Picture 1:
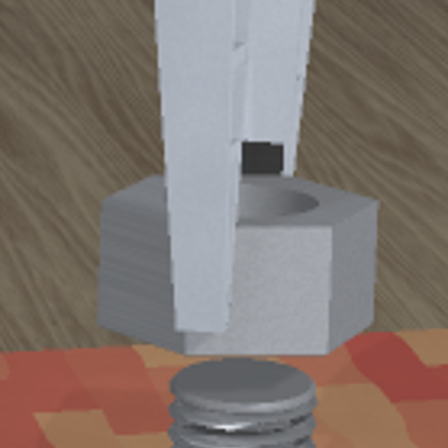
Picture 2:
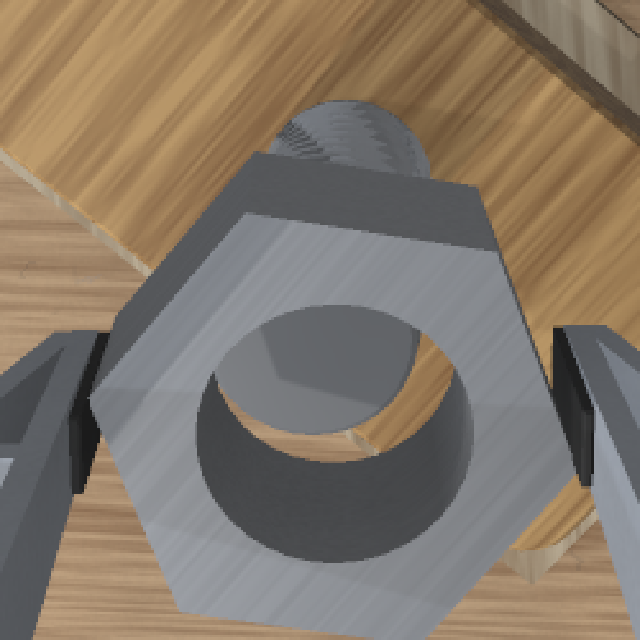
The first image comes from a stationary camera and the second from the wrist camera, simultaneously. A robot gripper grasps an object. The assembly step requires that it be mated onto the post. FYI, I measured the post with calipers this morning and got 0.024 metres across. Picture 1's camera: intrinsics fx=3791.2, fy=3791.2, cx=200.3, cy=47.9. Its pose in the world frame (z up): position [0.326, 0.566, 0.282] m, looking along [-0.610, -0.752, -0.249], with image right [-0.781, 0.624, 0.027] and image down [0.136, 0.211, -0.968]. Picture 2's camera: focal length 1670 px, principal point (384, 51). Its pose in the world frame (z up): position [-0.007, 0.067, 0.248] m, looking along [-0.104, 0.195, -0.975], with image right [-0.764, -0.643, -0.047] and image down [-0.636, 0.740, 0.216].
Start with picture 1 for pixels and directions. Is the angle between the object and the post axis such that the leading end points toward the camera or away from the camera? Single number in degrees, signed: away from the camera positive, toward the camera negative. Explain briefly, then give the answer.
If it were straight, the object would be seen about 71° from end-on
It's seen about 76° from end-on
Its tail end leans 76 - 71 = 5° away from the camera, so its leading end points toward the camera
Answer: -5
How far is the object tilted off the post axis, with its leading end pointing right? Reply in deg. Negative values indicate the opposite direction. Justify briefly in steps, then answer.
Leading end at (235, 325)
20 mm back along its center line: (240, 202)
If it were straight, that would be at (239, 205)
The difference has a component of 0.8 px right
At about 6.34 px/mm, that's 0.8 / 6.34 = 0.1 mm
Its tail end leans asin(0.1 / 20) = 0° that way
Answer: 0
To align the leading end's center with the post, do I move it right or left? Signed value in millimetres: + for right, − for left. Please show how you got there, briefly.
Leading end at (235, 325), post at (243, 380)
Gap along the axis ≈ 7.9 mm
Pushed straight on, it lands at (234, 372)
Its miss has a component of 9.2 px left
Scale that way ≈ 6.3 px/mm
Offset = 9.2 / 6.3 = 1.5 mm
Answer: 1.5
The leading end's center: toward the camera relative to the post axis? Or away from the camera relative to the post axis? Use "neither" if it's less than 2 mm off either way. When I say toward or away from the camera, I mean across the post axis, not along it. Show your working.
Picture 1: leading end at (235, 325), post at (243, 380)
Picture 2: leading end at (334, 348), post at (309, 337)
Let g be the gap along the axis, d the offset away from picture 1's camera, and s the offset to the right in picture 1
s ≈ -1.5 mm
In picture 1 it looks 8.6 mm out along the axis: 0.94 g + 0.33 d = 8.6
In picture 2 it looks 2.7 mm across the axis (right is positive): 0.92 d + 0.39 s = 2.7
Solving: g = 7.9 mm, d = 3.6 mm
Answer: Away
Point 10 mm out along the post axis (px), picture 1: (245, 320)
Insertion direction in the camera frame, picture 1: [-0.03, 0.97, 0.25]
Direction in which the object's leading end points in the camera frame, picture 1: [-0.03, 0.98, 0.17]
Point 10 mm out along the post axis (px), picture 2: (300, 375)
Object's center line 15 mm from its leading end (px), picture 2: (334, 410)
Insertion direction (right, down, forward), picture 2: [0.05, -0.22, 0.98]
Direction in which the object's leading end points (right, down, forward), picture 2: [-0.03, -0.21, 0.98]
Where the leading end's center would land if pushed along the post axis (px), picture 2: (339, 319)
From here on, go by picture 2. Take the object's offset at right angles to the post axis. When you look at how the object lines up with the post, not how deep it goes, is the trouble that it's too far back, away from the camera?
No
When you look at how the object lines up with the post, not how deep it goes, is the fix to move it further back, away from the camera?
Yes
